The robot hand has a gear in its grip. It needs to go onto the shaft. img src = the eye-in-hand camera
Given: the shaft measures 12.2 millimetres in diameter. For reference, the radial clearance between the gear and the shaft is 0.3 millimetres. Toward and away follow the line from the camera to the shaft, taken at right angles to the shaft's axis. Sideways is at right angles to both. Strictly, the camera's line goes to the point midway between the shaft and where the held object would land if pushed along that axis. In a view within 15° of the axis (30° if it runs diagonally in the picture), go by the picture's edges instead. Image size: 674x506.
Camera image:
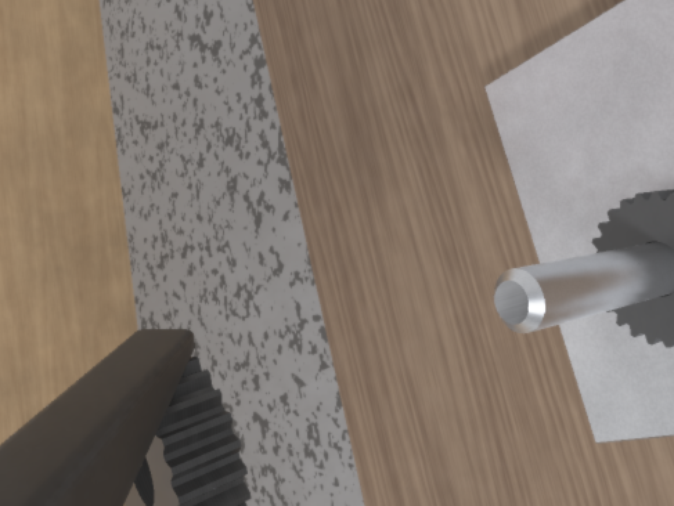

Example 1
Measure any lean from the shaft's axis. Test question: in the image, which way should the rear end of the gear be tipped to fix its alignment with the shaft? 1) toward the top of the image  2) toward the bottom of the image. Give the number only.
1

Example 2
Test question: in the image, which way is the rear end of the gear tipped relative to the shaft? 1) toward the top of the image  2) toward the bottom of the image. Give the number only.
2

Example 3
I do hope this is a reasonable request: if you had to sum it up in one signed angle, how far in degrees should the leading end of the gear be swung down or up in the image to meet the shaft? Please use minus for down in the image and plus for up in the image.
-5.8°

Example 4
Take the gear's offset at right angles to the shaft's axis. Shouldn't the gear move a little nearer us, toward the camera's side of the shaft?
Yes

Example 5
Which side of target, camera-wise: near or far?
Far.

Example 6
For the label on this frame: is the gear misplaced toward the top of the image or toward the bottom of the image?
Bottom

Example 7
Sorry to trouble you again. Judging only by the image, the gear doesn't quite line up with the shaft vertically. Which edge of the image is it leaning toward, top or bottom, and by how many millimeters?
Bottom, 10.2 mm

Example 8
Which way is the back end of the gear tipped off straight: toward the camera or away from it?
The back end is tipped away from the camera.

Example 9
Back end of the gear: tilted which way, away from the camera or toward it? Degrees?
Away from the camera, 5.6°
